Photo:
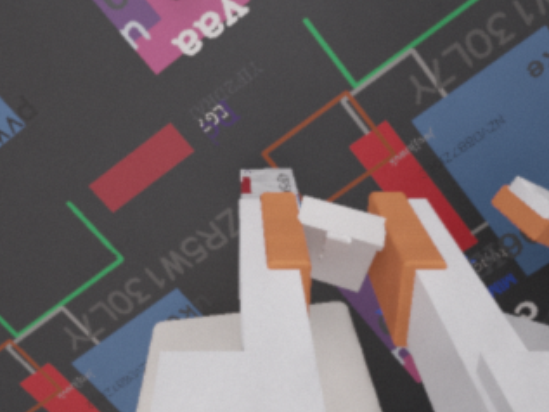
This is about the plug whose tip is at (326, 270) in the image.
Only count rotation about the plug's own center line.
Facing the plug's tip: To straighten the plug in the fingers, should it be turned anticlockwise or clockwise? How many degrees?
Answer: clockwise, 18°
